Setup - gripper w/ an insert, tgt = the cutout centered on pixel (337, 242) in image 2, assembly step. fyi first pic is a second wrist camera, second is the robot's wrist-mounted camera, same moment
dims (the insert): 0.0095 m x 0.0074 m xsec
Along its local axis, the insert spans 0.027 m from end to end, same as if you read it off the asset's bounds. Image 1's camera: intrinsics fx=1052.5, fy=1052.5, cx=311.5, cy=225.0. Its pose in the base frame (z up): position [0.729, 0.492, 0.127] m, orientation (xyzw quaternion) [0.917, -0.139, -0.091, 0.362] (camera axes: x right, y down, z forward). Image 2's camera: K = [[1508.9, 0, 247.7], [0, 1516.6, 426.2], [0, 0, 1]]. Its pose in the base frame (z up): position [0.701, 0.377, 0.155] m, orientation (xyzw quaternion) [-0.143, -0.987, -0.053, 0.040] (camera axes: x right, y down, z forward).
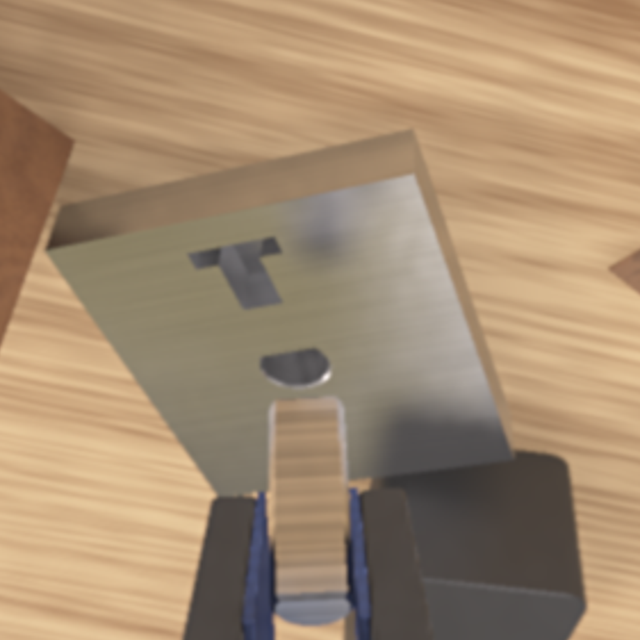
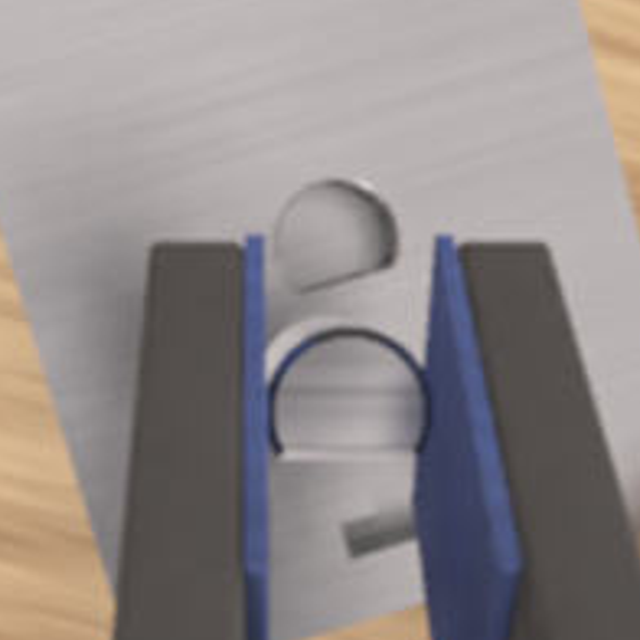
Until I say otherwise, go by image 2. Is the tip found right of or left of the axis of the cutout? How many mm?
Left, 3.3 mm

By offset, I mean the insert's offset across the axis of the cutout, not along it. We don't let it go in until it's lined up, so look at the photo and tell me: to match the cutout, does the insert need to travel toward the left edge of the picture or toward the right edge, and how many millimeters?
Toward the right edge, 3.3 mm

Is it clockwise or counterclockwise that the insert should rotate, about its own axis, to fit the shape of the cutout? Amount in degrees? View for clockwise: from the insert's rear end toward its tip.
Counterclockwise, 16.2 deg

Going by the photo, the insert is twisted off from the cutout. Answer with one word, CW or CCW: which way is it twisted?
CW

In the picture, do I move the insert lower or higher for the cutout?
Move it higher in the picture.

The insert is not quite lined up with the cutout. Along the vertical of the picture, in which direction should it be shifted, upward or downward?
Upward

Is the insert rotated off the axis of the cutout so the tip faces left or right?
Right

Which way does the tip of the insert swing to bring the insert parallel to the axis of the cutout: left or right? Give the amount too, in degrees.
Left, 5.4 deg
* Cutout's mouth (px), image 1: (295, 365)
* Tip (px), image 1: (306, 407)
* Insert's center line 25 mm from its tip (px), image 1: (312, 589)
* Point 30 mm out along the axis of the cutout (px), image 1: (276, 552)
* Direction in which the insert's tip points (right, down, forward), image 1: [-0.03, -0.69, 0.72]
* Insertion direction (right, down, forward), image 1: [0.07, -0.69, 0.72]
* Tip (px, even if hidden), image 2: (324, 381)
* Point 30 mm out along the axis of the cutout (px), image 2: (411, 230)
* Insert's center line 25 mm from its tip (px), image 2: (346, 409)
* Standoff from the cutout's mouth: 15.2 mm
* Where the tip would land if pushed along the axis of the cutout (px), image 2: (297, 369)
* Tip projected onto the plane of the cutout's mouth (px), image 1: (314, 319)

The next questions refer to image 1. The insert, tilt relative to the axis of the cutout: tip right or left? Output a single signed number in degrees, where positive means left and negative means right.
5.4
